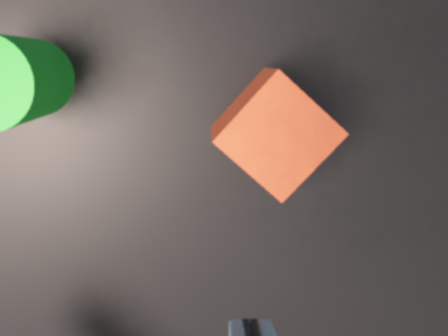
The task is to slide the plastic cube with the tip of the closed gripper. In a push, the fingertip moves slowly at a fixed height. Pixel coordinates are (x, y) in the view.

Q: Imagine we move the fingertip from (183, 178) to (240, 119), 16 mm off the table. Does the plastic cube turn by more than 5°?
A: Yes
